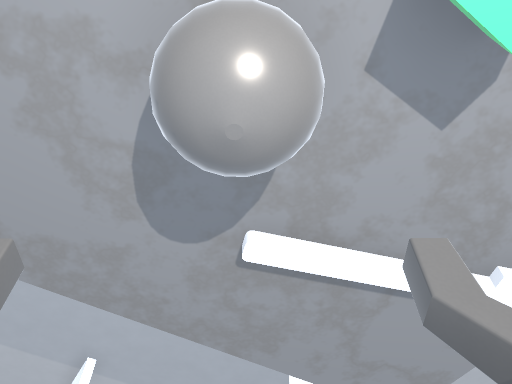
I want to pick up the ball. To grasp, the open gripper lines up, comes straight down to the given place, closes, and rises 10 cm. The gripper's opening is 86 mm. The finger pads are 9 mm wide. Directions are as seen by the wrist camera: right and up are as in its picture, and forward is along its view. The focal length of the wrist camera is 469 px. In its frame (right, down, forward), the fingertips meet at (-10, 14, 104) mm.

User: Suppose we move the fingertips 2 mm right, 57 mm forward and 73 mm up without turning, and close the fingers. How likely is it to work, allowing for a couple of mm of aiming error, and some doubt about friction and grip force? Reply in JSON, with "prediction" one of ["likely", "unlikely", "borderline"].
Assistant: {"prediction": "unlikely"}
